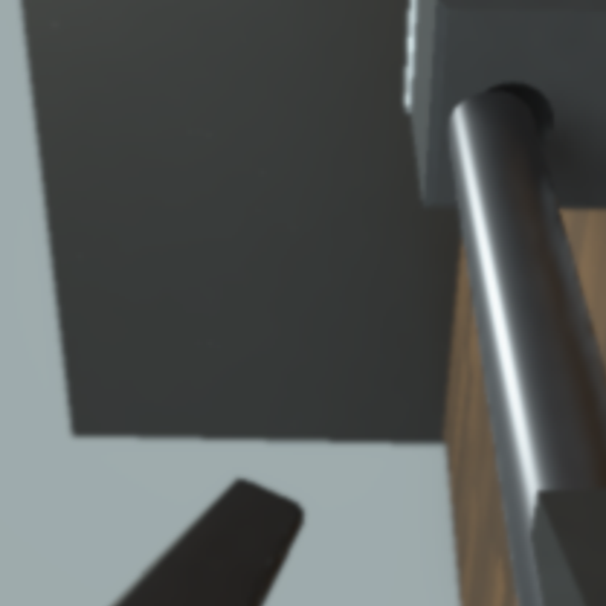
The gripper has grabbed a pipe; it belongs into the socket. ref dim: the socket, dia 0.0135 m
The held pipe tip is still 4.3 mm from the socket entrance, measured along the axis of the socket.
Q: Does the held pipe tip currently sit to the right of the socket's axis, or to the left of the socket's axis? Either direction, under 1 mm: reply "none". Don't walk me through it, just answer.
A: left
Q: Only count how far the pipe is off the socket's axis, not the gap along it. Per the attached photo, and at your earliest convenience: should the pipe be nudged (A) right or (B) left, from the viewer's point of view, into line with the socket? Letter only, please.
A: A
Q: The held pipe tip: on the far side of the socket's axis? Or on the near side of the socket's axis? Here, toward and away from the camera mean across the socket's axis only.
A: near side
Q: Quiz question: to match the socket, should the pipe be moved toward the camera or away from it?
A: Away from it
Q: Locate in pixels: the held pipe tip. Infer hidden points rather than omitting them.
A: (491, 131)
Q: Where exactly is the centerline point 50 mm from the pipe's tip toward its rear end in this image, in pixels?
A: (527, 294)
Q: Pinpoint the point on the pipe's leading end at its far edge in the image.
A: (501, 168)
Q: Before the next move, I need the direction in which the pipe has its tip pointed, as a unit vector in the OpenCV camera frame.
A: [0.05, -0.48, 0.87]
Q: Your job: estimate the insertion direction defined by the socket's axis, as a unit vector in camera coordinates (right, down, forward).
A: [0.04, -0.48, 0.87]
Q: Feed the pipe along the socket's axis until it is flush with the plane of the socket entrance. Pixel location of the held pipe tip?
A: (488, 120)
